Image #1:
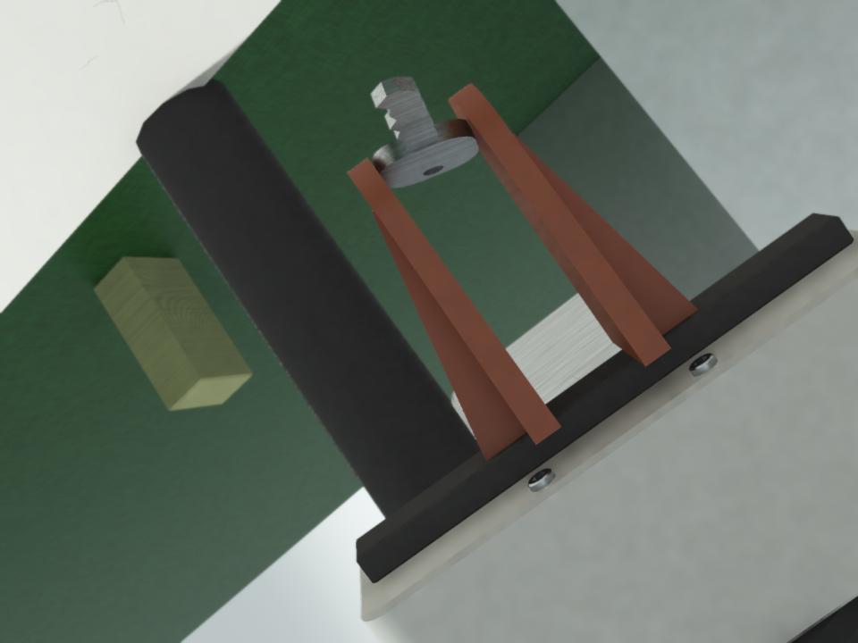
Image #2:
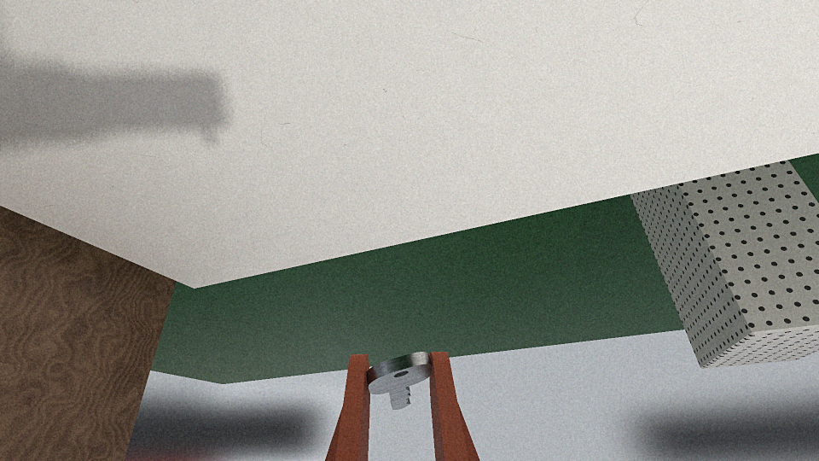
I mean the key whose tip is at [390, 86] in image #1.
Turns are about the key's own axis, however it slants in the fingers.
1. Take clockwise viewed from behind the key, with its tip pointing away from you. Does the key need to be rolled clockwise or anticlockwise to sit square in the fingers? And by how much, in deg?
Clockwise, 14.7°
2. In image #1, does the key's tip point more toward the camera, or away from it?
Toward
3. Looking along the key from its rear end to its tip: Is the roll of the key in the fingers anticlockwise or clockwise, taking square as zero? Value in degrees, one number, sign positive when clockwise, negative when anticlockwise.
-14.7
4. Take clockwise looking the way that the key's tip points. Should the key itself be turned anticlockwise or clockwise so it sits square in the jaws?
Clockwise
